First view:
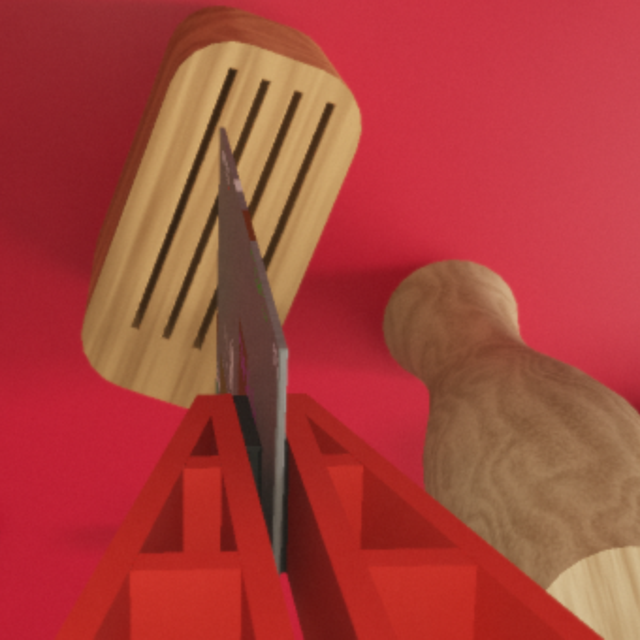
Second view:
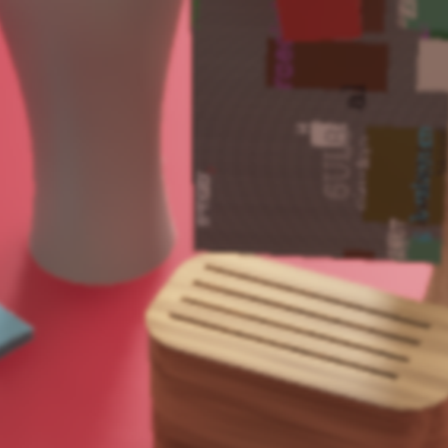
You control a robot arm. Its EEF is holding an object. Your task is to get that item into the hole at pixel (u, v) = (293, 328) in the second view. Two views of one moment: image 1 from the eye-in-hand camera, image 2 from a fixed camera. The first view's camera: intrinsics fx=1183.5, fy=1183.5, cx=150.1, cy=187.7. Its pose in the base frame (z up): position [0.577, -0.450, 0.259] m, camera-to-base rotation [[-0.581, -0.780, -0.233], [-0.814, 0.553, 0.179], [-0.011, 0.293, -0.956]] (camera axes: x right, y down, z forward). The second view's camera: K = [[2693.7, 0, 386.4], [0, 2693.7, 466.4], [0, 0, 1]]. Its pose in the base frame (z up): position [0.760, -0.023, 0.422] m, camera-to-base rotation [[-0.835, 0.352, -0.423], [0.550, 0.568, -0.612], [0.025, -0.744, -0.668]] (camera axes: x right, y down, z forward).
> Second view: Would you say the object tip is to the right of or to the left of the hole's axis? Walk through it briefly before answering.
Tip at (316, 258), hole at (293, 328)
Gap along the axis ≈ 19.7 mm
Pushed straight in, it lands at (316, 329)
Its miss has a component of 22.4 px to the right
Scale that way ≈ 4.52 px/mm
Offset = 22.4 / 4.52 = 5.0 mm
Final answer: right

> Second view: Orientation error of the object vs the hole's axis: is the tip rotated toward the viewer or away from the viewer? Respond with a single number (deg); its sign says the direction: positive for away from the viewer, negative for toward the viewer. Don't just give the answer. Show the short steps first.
If it were straight, the object would be seen about 52° from end-on
It's seen about 54° from end-on
Its tail end leans 54 - 52 = 2° away from the viewer, so its tip points toward the viewer
Final answer: -2

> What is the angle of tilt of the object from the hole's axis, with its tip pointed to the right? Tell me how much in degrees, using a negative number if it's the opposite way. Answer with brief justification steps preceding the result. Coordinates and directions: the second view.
Tip at (316, 258)
50 mm back along its center line: (322, 60)
If it were straight, that would be at (318, 63)
The difference has a component of 3.5 px to the right
At about 4.89 px/mm, that's 3.5 / 4.89 = 0.7 mm
Its tail end leans asin(0.7 / 50) = 1° that way, so its tip points to the left
Final answer: -1

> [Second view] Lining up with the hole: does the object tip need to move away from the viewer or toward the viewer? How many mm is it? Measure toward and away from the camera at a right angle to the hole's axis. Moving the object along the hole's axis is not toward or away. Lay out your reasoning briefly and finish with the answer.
The second view: tip at (316, 258), hole at (293, 328)
The first view: tip at (219, 276), hole at (214, 213)
Let g be the gap along the axis, d the offset away from the second view's camera, and s the offset to the right in the second view
s ≈ 5.0 mm
In the second view it looks 15.3 mm out along the axis: 0.78 g + 0.63 d = 15.3
In the first view it looks -0.4 mm across the axis (right is positive): 1.0 d - 0.08 s = -0.4
Solving: g = 19.6 mm, d = 0.0 mm
Final answer: 0.0 mm

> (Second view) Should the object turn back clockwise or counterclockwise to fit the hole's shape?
clockwise

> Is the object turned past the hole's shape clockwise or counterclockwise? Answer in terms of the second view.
counterclockwise
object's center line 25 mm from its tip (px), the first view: (231, 337)
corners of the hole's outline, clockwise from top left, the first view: (260, 82), (268, 85), (170, 336), (162, 334)
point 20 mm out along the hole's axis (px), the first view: (218, 250)
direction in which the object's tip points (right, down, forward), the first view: [-0.01, -0.31, 0.95]
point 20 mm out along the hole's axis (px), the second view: (293, 257)
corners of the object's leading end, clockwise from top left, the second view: (198, 251), (434, 263), (434, 265), (198, 253)
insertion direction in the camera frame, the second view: [-0.02, 0.74, 0.67]
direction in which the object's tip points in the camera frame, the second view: [-0.04, 0.76, 0.65]
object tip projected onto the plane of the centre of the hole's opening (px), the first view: (215, 238)

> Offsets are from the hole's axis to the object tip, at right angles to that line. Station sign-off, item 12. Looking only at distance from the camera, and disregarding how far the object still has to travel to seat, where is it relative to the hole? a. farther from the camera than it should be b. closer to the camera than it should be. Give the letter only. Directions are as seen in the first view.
a
